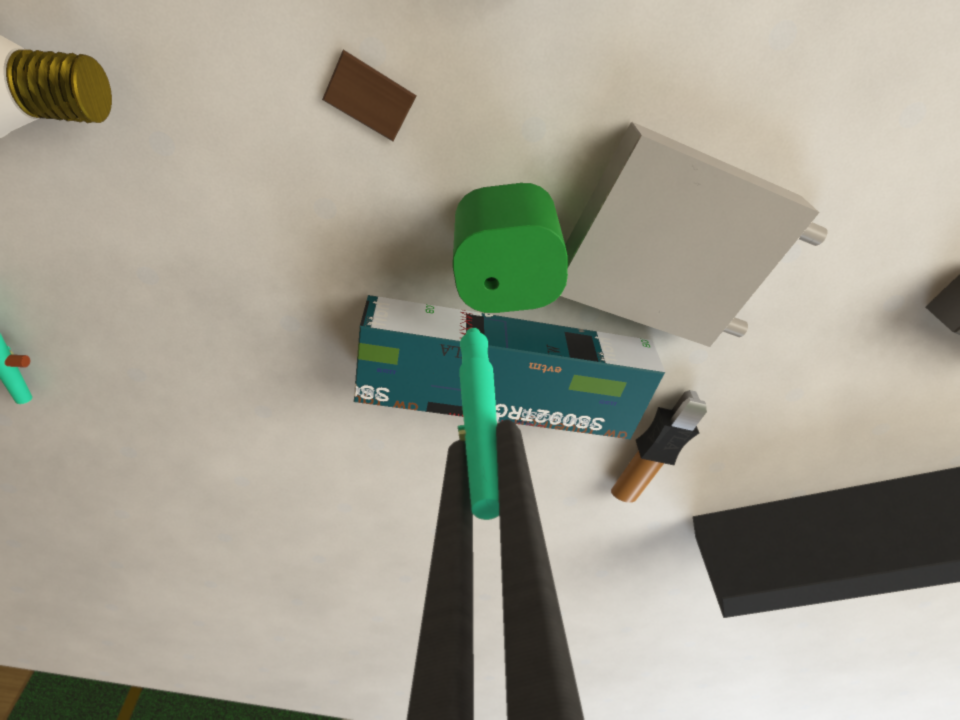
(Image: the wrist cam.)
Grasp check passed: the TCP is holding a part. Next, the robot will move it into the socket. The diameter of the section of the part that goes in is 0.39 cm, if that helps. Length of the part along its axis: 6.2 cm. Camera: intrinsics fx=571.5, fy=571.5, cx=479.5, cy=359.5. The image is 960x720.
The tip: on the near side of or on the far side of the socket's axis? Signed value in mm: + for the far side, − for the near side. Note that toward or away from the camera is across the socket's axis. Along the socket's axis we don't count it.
3.6
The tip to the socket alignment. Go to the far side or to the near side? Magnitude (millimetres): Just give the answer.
Near side, 3.6 mm
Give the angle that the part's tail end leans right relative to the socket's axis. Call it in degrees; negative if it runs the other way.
3
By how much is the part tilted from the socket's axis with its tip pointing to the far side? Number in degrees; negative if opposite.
3
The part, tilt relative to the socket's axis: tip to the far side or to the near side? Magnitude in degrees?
Far side, 3°
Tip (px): [473, 333]
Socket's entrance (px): [491, 283]
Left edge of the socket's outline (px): [484, 284]
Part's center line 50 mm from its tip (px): [483, 462]
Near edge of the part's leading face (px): [472, 327]
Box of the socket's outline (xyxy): [484, 277, 498, 290]
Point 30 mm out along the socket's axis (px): [494, 343]
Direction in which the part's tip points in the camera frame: [-0.05, -0.58, 0.81]
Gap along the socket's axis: 20.2 mm
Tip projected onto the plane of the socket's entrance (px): [473, 294]
